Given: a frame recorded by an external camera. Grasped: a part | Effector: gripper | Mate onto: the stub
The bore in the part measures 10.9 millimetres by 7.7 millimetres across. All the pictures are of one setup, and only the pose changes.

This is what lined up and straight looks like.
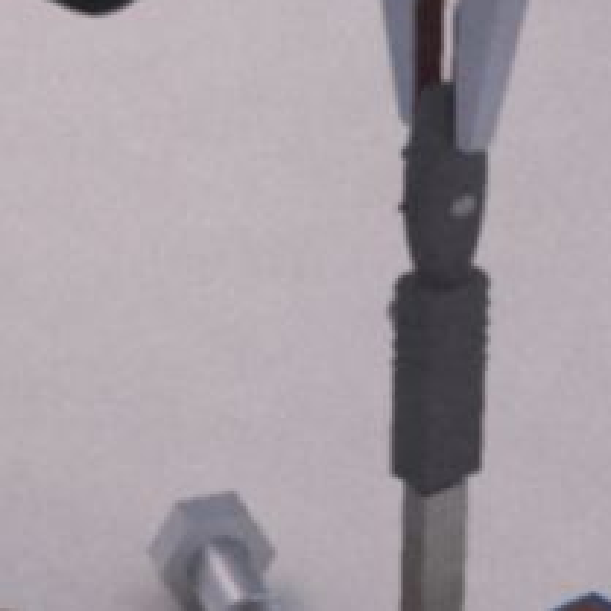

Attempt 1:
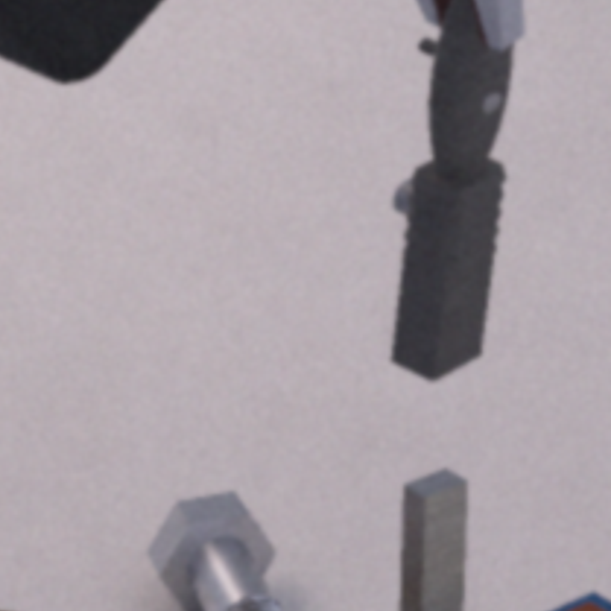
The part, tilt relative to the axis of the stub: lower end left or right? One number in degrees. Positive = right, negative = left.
-4
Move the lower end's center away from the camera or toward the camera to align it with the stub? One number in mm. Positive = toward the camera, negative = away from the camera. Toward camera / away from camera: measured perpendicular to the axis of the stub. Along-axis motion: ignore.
+2.7
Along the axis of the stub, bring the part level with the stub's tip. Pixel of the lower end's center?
(432, 476)
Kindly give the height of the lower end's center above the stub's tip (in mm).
24.8

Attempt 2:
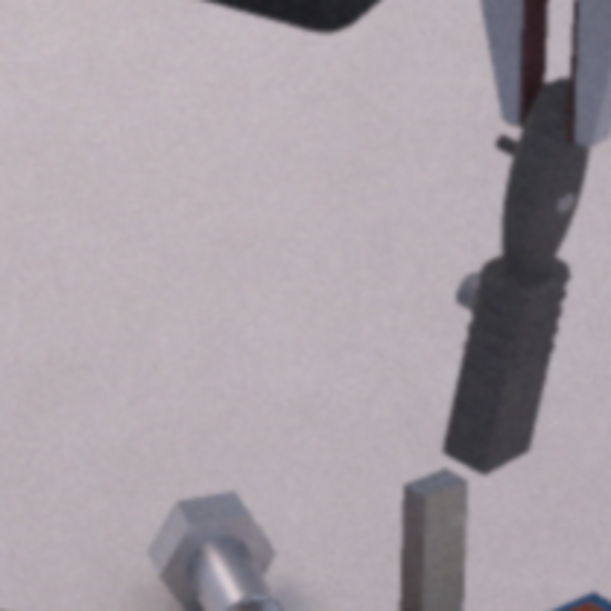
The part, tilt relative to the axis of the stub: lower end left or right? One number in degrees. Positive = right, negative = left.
-9
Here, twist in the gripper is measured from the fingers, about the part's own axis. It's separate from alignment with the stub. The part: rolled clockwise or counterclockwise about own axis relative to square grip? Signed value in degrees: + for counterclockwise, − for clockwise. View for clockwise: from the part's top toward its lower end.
+1
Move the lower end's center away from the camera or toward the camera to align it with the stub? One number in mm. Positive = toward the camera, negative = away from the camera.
+1.5
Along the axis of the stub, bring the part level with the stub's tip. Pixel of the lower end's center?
(484, 477)
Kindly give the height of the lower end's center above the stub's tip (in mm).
5.5

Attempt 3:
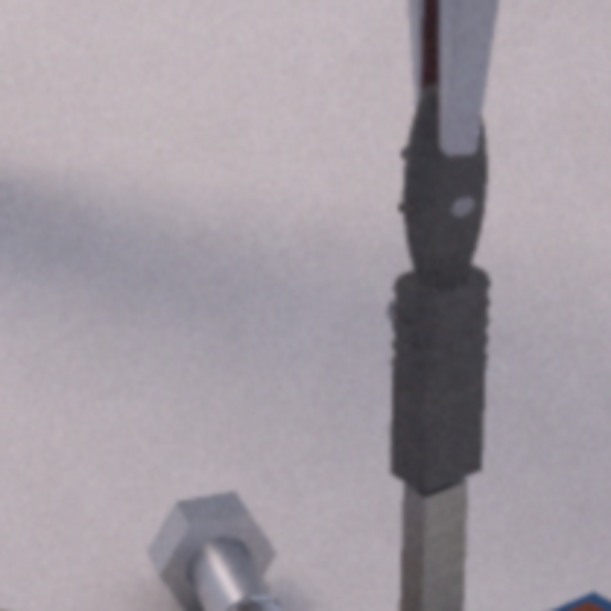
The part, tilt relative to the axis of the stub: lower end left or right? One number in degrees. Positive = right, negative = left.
0
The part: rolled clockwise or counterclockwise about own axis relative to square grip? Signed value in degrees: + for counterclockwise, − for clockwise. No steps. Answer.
+23
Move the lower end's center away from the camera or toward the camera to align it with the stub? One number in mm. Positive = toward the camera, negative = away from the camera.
0.0
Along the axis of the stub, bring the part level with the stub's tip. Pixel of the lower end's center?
(435, 482)
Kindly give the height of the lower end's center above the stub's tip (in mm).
2.2

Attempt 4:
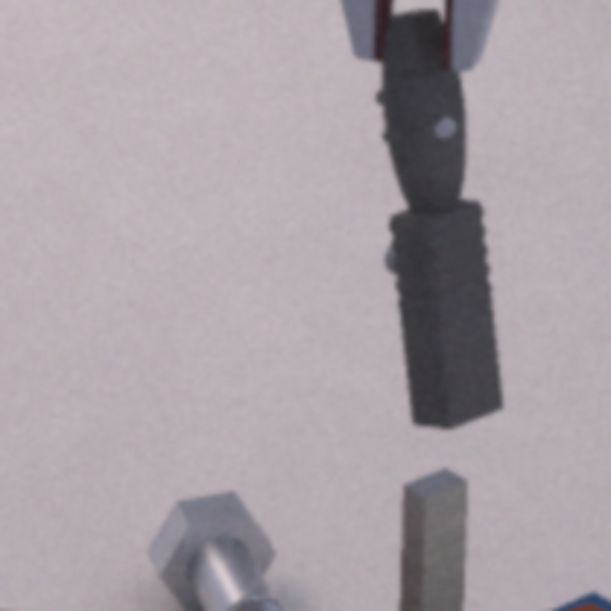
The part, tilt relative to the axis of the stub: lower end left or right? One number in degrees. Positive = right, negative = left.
+8
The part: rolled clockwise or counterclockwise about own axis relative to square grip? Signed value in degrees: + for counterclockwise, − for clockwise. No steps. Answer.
-28
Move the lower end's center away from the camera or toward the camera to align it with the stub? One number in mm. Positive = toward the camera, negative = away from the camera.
+0.9
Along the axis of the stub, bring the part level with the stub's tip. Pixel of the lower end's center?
(456, 479)
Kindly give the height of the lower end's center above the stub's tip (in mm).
13.4

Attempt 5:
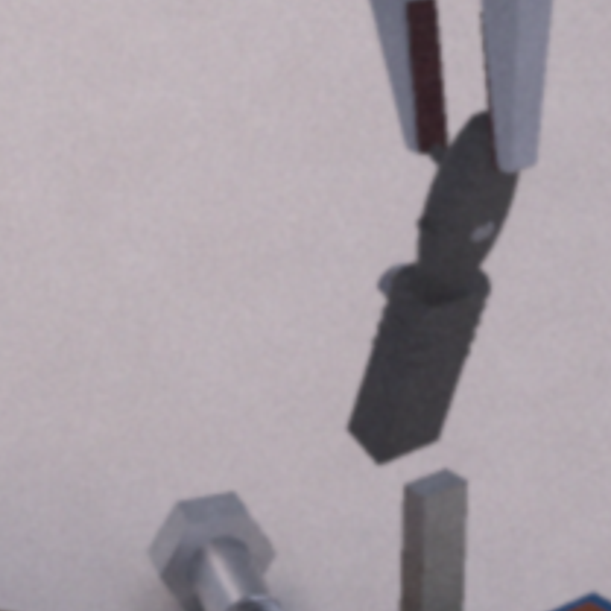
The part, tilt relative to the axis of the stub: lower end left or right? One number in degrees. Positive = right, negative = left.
-12
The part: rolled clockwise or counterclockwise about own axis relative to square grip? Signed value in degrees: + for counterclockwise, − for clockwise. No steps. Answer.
+5
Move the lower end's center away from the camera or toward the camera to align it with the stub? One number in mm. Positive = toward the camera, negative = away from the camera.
-6.0
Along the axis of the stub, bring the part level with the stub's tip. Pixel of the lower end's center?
(390, 499)
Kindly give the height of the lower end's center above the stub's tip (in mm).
13.4
